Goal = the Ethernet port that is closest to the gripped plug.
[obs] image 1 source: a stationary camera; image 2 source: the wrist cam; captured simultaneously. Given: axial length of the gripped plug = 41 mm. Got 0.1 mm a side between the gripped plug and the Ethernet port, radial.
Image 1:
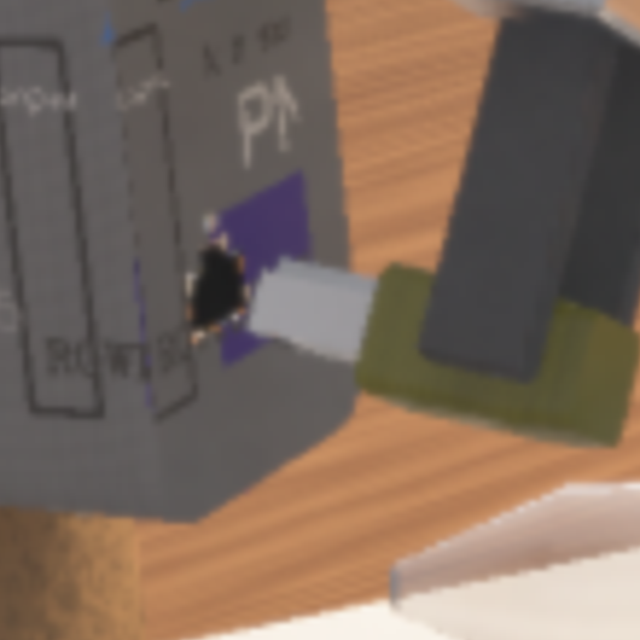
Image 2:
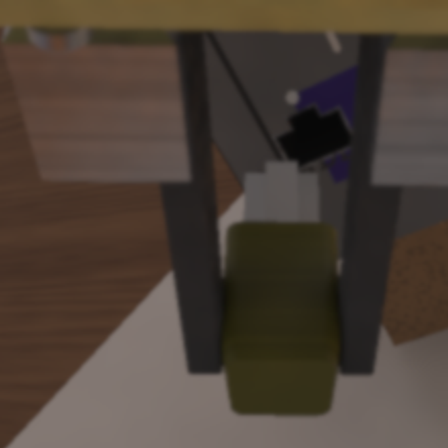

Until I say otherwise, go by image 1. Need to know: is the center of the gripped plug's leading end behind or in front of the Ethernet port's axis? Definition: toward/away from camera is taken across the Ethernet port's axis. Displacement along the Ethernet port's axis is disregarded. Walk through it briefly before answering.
Image 1: tip at (276, 309), Ethernet port at (217, 293)
Image 2: tip at (281, 188), Ethernet port at (315, 140)
Let g be the gap along the axis, d the offset away from image 1's camera, and s the offset downward in image 1
s ≈ 1.4 mm
In image 1 it looks 6.7 mm out along the axis: 0.86 g + 0.51 d = 6.7
In image 2 it looks -5.0 mm across the axis (right is positive): 0.98 d + 0.19 s = -5.0
Solving: g = 11.0 mm, d = -5.4 mm
=> In front
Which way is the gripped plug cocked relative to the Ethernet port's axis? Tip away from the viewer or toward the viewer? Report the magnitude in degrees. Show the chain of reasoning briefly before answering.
If it were straight, the gripped plug would be seen about 60° from end-on
It's seen about 63° from end-on
Its rear end leans 63 - 60 = 3° away from the viewer, so its tip points toward the viewer
=> Toward, 3 degrees
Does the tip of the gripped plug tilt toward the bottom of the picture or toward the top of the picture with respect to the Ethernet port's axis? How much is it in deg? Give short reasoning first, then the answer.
Tip at (276, 309)
30 mm back along its center line: (517, 362)
If it were straight, that would be at (517, 326)
The difference has a component of 36.0 px toward the bottom of the picture
At about 9.34 px/mm, that's 36.0 / 9.34 = 3.9 mm
Its rear end leans asin(3.9 / 30) = 7° that way, so its tip points toward the top of the picture
=> Up, 7 degrees
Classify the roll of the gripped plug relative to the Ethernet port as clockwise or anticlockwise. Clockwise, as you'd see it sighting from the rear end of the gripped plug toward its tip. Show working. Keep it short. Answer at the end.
Across its tip, its midline runs from (266, 348) to (286, 271)
Matched to the Ethernet port, that would run from (275, 347) to (276, 272)
So it's rolled about 28° clockwise
=> Clockwise
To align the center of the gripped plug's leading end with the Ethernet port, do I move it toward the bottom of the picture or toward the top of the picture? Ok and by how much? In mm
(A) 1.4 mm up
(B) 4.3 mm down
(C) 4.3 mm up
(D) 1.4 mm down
A
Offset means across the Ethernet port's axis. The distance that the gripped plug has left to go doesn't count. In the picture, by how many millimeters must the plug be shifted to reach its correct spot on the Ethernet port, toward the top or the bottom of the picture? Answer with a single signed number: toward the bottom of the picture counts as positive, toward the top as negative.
-1.4 mm
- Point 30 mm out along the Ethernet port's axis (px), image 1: (451, 309)
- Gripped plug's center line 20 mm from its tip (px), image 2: (281, 279)
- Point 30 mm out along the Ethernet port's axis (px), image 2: (307, 252)
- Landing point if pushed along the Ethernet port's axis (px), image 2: (285, 151)
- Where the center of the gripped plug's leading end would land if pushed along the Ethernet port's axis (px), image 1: (191, 304)
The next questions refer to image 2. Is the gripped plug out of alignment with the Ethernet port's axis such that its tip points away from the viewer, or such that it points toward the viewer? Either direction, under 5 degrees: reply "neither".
Toward
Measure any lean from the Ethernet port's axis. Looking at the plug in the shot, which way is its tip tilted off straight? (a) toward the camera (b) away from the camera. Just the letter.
a
